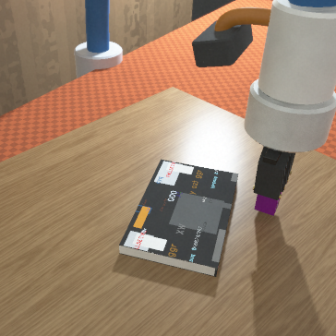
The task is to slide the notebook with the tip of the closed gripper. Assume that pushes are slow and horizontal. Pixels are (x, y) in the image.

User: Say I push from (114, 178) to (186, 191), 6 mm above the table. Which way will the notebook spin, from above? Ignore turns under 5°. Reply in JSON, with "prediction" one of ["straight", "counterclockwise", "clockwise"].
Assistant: {"prediction": "clockwise"}
